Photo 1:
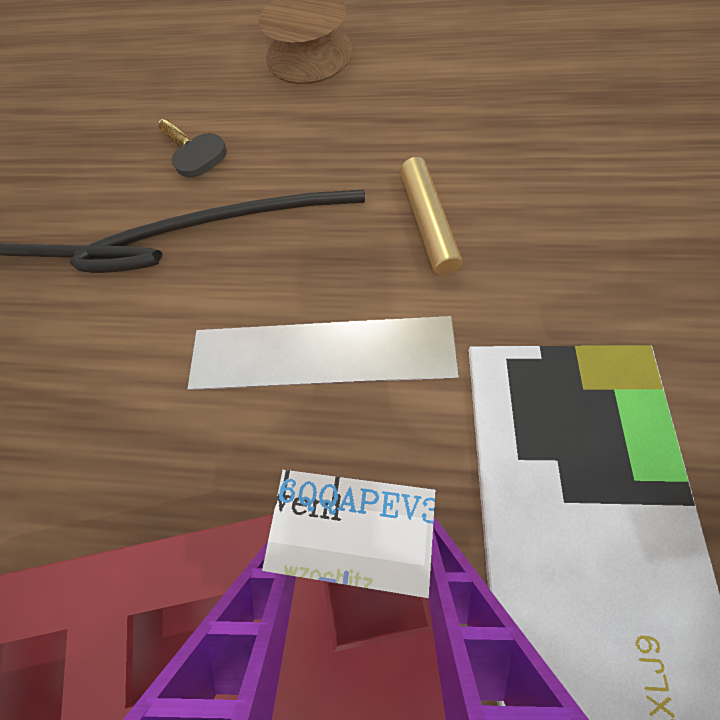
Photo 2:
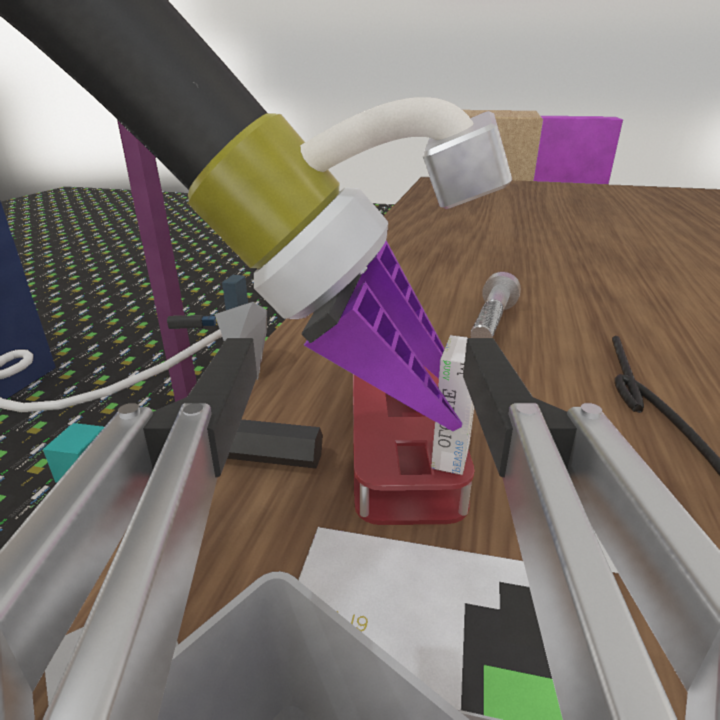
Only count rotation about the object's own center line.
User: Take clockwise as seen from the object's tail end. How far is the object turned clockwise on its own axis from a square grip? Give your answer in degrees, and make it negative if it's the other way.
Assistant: 6.8
